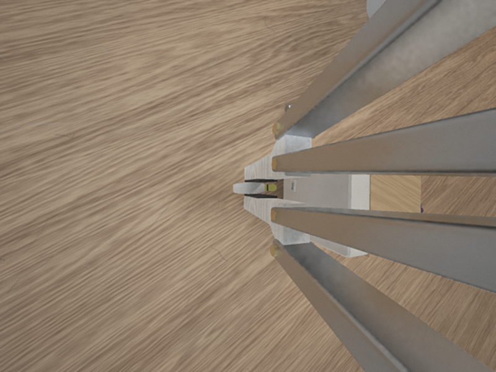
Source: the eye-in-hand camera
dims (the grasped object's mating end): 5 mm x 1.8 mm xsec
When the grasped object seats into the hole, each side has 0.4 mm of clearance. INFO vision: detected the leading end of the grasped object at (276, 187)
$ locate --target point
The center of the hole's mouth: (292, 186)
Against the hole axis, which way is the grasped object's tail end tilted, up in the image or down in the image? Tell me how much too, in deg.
2° down
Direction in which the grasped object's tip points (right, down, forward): [0.93, -0.02, 0.36]
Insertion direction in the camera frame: [0.94, 0.02, 0.33]
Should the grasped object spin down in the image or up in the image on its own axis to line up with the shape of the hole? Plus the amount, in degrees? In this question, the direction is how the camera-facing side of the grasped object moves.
Hard to tell from this view: somewhere between 13° up and 49° down. A closer look or another angle would help.
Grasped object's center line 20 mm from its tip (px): (252, 188)
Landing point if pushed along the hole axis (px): (290, 187)
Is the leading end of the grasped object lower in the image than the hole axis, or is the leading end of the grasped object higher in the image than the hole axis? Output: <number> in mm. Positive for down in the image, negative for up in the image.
1
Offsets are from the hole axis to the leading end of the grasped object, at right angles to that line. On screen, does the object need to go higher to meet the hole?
Yes
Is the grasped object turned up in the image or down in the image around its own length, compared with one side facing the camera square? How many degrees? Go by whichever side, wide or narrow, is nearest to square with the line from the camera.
Hard to tell from this view: probably between 10° up and 53° down. I'd look again from closer, or from another side.
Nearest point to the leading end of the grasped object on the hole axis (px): (277, 185)
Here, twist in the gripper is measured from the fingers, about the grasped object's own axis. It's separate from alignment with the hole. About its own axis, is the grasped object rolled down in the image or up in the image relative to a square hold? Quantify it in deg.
Can't tell exactly from this view: somewhere between 31° up and 31° down. I'd look again from closer, or from another side.
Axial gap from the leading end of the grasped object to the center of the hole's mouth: 13 mm
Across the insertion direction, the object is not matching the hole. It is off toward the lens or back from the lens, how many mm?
Back from the lens, 3 mm.
